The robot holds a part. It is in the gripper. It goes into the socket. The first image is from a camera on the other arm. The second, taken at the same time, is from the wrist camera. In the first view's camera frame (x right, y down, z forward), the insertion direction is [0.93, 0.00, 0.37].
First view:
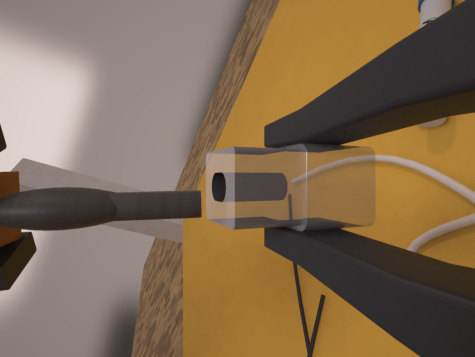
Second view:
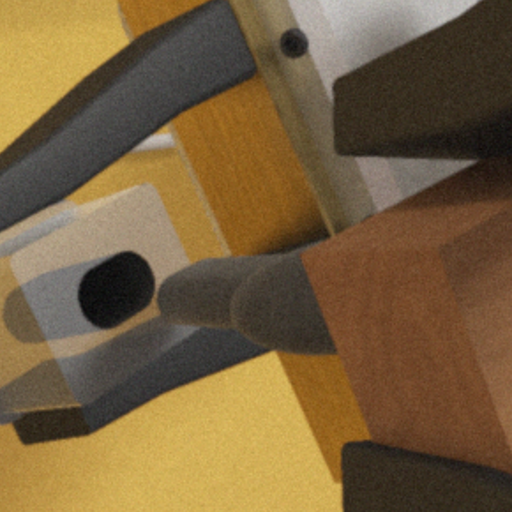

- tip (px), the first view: [201, 203]
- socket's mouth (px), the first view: [218, 187]
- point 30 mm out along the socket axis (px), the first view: [95, 188]
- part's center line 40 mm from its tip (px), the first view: [24, 209]
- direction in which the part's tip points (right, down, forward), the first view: [0.99, -0.02, 0.12]
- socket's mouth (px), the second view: [117, 289]
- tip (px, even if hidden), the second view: [193, 291]
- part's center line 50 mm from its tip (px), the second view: [466, 293]
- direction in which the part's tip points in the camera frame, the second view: [-0.46, 0.03, 0.89]
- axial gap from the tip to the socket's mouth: 6 mm
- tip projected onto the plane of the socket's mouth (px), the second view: [161, 297]
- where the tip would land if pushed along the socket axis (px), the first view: [225, 202]
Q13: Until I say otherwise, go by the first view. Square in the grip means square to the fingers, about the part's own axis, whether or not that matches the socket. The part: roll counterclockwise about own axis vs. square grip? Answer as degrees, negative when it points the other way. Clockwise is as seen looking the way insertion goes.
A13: 23.3
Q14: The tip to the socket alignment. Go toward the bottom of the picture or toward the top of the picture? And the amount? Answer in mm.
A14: up, 4 mm
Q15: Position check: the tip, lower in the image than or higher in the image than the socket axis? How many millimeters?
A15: lower, 4 mm
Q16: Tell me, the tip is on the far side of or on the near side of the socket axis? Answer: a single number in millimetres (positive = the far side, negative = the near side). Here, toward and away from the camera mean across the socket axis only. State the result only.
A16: -5
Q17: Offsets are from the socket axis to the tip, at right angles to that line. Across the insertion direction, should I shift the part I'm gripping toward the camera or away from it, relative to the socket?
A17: I should shift it away from the camera.
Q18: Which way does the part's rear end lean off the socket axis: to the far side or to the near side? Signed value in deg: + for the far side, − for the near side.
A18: 14.7
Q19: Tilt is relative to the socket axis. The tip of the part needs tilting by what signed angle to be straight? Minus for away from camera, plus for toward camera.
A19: -14.7°
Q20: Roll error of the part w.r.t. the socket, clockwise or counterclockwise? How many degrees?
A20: clockwise, 1.8°
